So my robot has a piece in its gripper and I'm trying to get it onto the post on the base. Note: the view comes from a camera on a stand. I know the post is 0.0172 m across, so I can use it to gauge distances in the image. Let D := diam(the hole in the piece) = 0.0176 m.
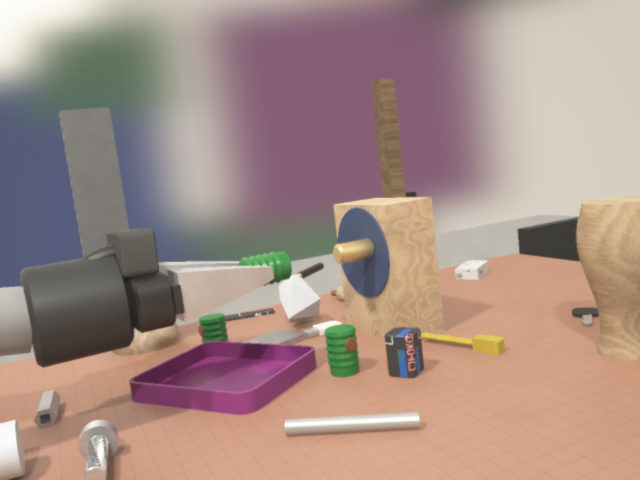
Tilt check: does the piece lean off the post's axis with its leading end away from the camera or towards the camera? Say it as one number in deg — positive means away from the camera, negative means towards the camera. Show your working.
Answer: If it were straight, the piece would be seen about 66° from end-on
It's seen about 65° from end-on
Its rear end leans 66 - 65 = 1° towards the camera, so its leading end points away from the camera
Answer: 1
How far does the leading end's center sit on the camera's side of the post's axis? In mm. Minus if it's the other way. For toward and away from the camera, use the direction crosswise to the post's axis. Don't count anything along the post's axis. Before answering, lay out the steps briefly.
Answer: Leading end at [285, 265], post at [337, 254]
Gap along the axis ≈ 54.3 mm
Pushed straight on, it lands at [343, 253]
Its miss has a component of 6.4 px towards the camera
Scale that way ≈ 0.58 px/mm
Offset = 6.4 / 0.58 = 11.0 mm
Answer: 11.0
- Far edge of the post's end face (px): [333, 255]
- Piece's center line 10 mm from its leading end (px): [274, 267]
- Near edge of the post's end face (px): [340, 253]
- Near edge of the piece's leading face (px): [291, 264]
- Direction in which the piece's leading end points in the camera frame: [0.86, -0.17, 0.48]
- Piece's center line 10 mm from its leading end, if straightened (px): [274, 267]
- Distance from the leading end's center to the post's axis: 10.9 mm
